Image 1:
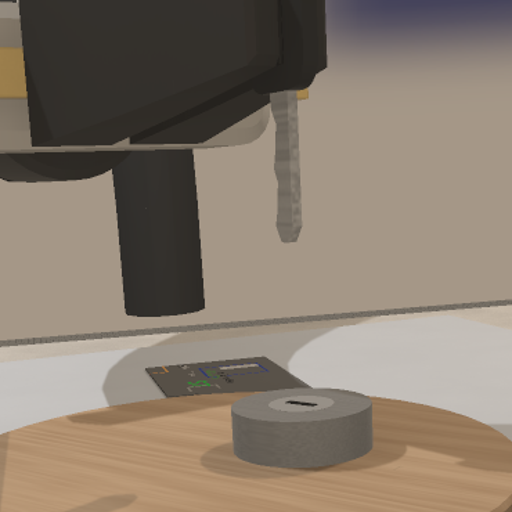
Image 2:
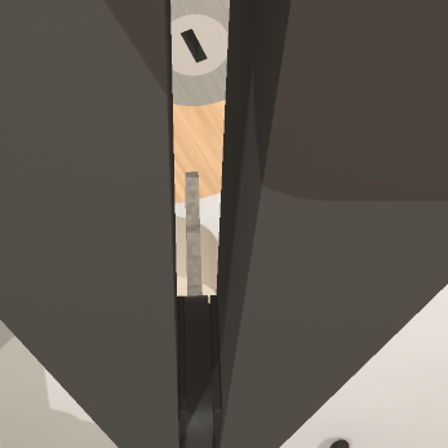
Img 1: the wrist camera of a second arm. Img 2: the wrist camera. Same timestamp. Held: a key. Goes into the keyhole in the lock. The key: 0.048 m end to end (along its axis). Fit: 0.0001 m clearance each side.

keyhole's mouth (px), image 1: x=301, y=403
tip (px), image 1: x=289, y=242
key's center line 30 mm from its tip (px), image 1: x=282, y=75
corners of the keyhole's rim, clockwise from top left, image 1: x=283, y=403, x=290, y=400, x=319, y=404, x=312, y=406
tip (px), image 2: x=191, y=176
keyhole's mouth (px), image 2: x=194, y=46
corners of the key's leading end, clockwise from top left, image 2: x=185, y=172, x=198, y=171, x=198, y=180, x=185, y=181
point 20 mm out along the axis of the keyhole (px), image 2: x=196, y=127
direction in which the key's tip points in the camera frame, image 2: [0.00, -0.88, 0.48]
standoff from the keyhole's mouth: 31.2 mm
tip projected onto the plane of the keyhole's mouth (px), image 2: x=188, y=44
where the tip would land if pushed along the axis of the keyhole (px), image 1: x=296, y=404
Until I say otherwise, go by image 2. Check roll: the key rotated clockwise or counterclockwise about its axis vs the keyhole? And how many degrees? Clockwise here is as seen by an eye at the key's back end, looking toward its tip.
clockwise, 25°
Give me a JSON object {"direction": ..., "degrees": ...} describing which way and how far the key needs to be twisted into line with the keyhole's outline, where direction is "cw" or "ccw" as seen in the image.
{"direction": "ccw", "degrees": 25}
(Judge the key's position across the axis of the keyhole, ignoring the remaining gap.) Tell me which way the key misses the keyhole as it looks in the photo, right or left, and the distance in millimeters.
Left, 1.0 millimeters
